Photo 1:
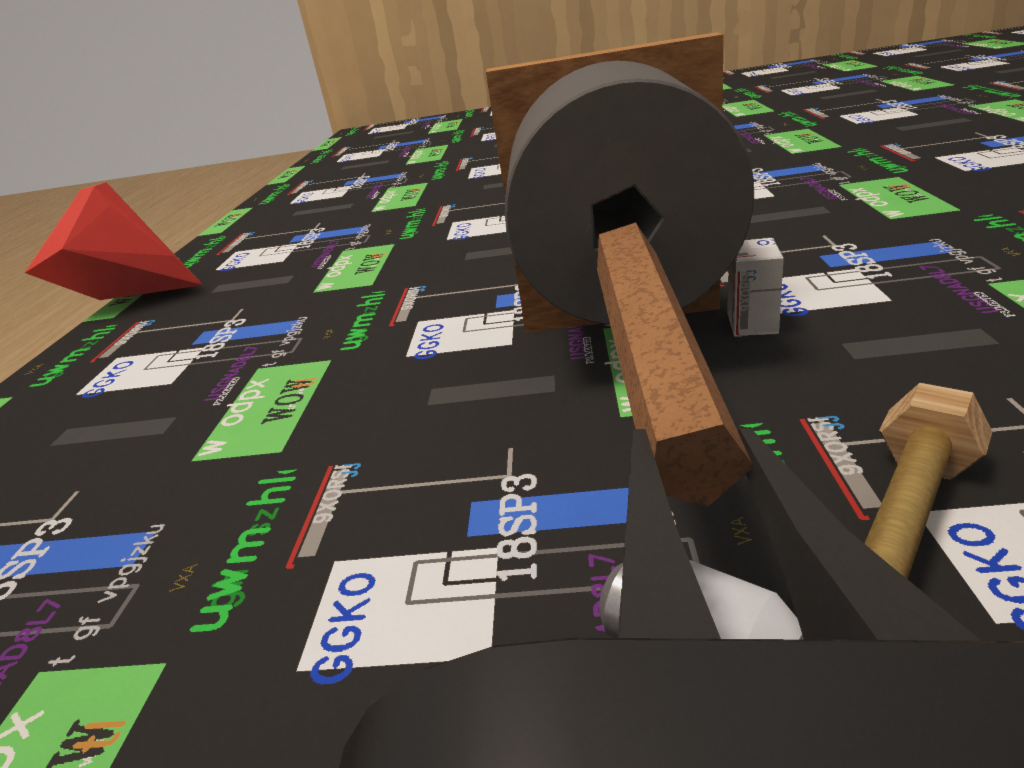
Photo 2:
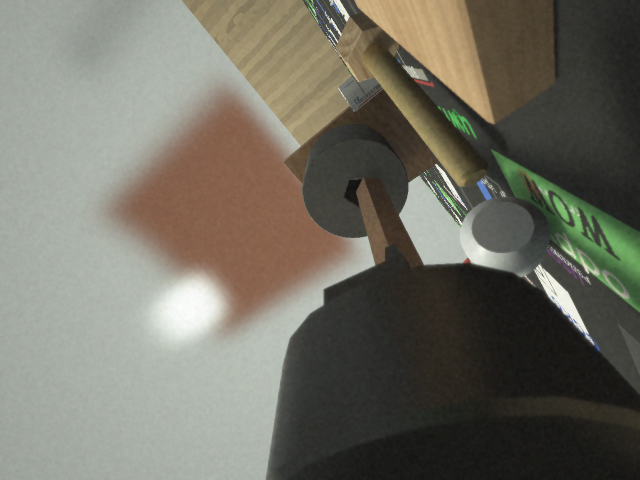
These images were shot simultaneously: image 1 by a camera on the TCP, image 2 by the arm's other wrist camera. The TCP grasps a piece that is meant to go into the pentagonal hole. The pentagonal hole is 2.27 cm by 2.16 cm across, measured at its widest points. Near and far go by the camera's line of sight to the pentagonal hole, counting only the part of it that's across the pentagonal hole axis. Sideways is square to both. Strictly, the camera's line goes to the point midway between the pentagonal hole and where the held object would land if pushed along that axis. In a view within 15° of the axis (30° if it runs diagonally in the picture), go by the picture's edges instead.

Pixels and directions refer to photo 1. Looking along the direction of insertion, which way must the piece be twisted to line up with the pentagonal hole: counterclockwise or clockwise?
counterclockwise
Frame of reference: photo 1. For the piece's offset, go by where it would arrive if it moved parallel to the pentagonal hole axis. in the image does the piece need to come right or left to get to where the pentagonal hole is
right
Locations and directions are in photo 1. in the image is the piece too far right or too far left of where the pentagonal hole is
too far left
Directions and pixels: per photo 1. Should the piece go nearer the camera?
Yes
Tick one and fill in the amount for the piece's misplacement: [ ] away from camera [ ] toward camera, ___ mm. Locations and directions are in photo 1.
Away from camera, 7.4 mm
